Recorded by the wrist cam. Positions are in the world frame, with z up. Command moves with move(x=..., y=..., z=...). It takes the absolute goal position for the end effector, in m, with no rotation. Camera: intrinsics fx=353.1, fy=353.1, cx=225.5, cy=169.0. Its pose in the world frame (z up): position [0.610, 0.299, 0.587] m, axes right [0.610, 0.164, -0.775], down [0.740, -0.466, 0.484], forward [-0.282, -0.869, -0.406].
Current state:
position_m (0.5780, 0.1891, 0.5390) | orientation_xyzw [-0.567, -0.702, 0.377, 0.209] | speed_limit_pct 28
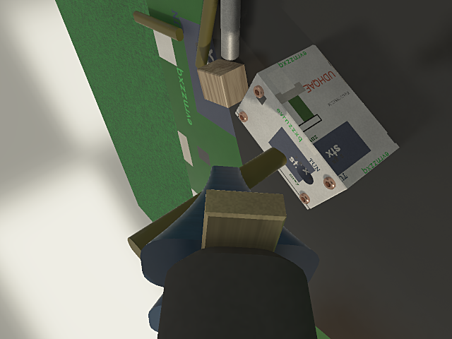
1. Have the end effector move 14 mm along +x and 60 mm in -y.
move(x=0.5920, y=0.1291, z=0.5390)
